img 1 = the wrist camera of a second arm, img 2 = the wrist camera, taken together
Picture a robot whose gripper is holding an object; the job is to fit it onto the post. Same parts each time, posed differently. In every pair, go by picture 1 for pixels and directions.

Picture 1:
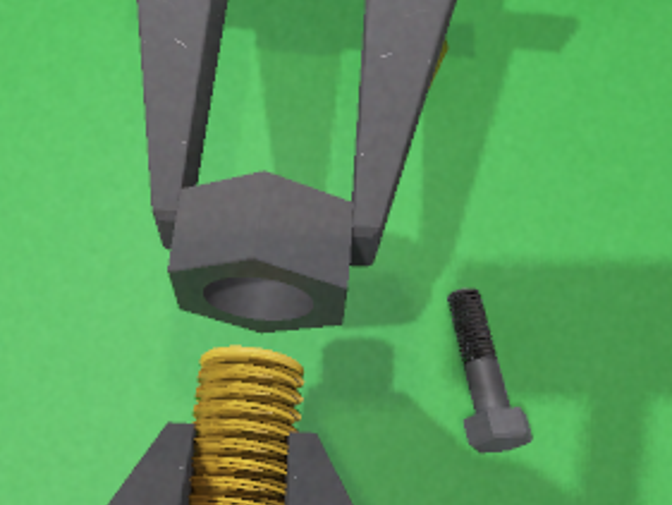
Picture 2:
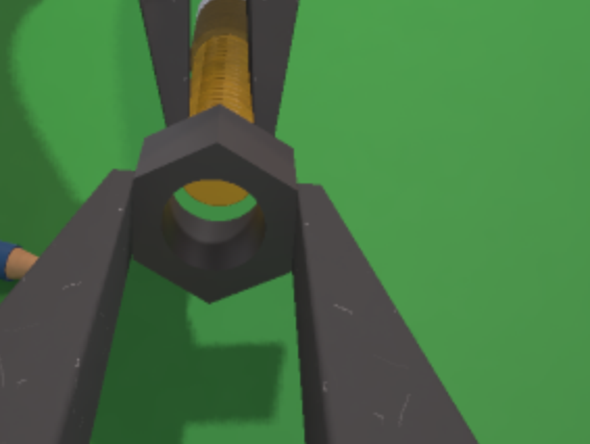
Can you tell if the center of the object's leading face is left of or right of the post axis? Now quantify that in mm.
Left, 0.3 mm

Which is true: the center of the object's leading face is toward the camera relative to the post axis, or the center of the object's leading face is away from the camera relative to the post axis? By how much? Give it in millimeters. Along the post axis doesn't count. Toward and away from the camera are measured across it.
Toward, 4.4 mm
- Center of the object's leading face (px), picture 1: [257, 299]

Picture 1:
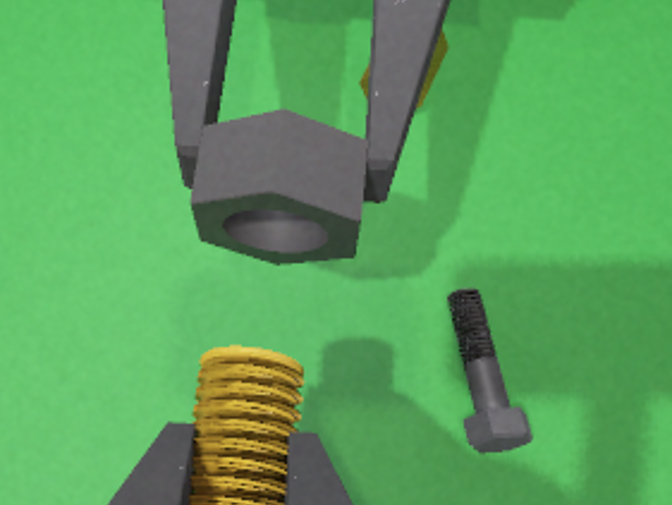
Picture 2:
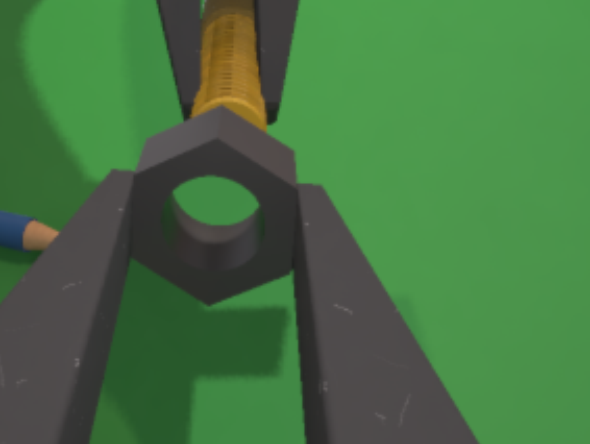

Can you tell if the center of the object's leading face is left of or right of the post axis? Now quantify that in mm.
Right, 1.5 mm

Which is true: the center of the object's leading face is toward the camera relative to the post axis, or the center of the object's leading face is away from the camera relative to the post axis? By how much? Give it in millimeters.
Toward, 1.9 mm
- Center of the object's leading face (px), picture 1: [275, 232]

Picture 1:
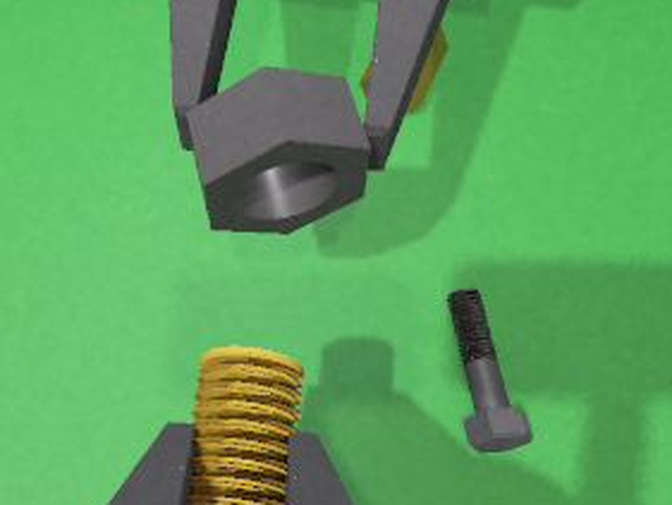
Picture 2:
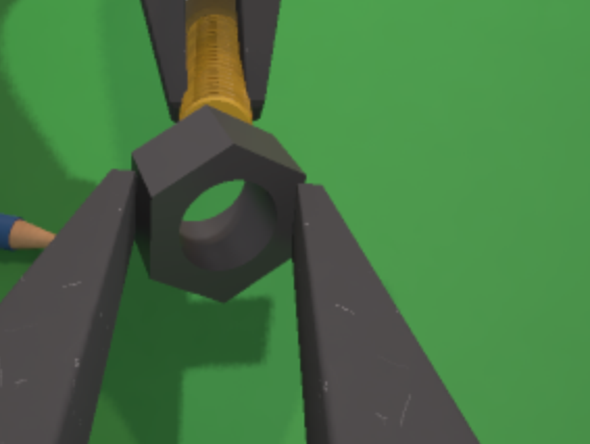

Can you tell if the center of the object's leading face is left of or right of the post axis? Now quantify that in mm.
Right, 3.0 mm

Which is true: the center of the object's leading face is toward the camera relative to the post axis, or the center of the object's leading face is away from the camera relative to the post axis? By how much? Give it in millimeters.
Toward, 6.0 mm
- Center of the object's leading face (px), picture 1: [287, 191]

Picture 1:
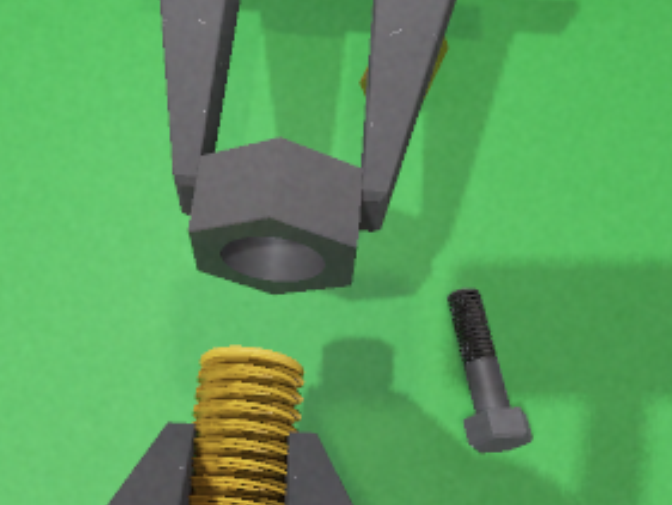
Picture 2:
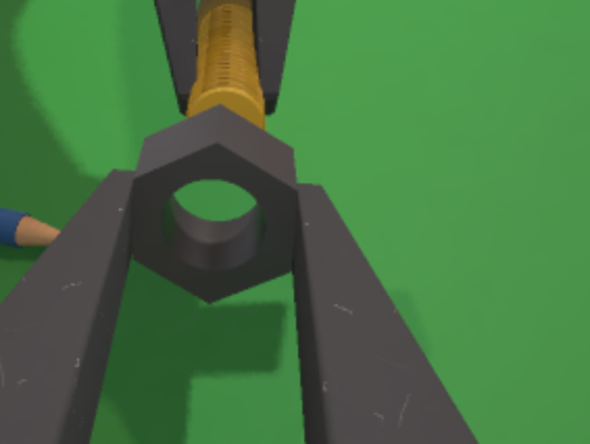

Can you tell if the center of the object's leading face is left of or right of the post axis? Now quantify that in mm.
Right, 1.6 mm

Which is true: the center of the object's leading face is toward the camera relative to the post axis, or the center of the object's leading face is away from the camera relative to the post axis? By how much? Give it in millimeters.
Away, 1.9 mm
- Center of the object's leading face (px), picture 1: [272, 260]

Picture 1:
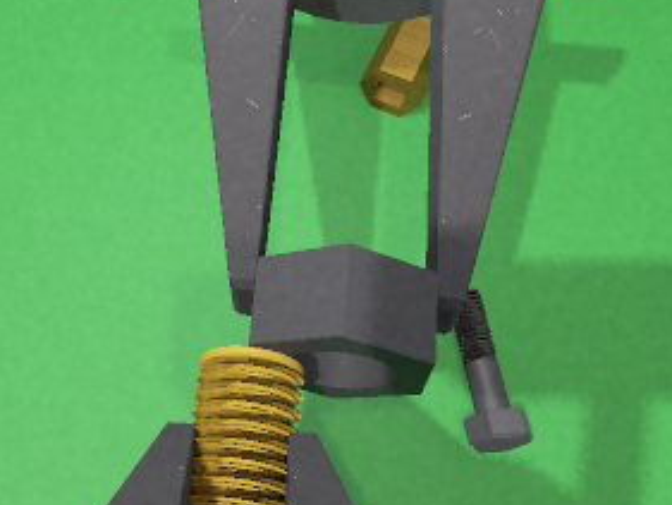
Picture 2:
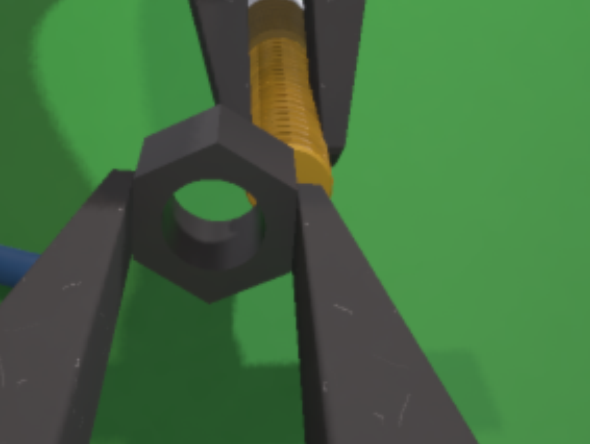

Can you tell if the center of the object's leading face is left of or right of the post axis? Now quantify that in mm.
Right, 15.6 mm

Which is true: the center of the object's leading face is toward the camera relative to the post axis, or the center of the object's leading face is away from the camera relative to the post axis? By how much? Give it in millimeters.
Toward, 0.7 mm
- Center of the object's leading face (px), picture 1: [338, 371]
